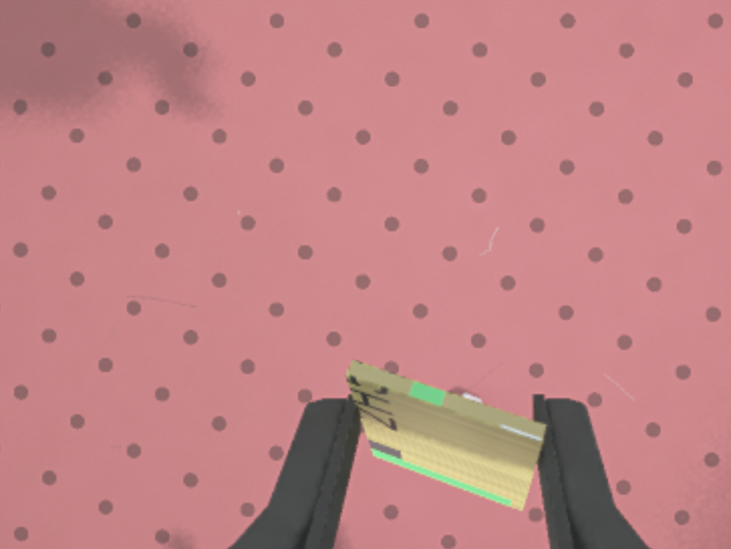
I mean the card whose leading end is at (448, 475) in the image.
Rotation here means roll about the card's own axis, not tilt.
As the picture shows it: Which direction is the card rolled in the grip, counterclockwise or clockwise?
clockwise

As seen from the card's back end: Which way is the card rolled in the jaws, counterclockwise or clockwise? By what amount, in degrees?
clockwise, 18°
